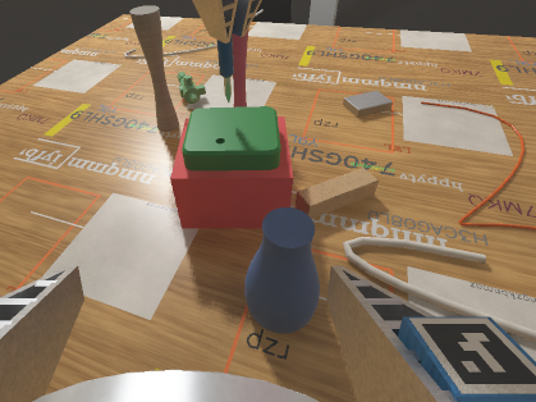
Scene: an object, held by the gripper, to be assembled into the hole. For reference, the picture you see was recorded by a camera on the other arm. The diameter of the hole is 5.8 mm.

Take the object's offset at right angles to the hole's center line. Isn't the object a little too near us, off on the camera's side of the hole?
No
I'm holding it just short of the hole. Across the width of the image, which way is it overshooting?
To the right.
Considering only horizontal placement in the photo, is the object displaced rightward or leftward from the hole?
It's displaced rightward.
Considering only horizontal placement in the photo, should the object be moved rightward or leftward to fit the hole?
It should be moved leftward.
